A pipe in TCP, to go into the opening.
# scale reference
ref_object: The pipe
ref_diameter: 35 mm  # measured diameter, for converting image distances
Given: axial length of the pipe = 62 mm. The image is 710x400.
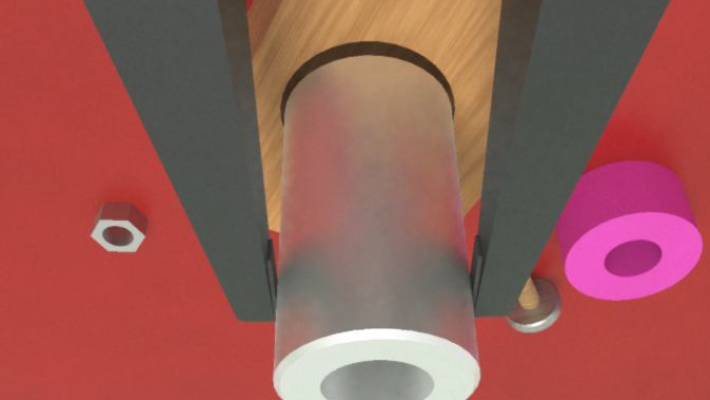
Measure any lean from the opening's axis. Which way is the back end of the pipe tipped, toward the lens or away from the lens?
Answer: Away from the lens

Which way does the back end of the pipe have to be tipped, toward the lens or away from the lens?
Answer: Toward the lens

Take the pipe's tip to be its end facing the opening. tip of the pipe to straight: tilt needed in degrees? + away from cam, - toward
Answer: +5°

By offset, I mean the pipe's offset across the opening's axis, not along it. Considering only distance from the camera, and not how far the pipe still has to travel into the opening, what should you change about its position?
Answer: Move it farther from the camera

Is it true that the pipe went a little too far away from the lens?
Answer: No
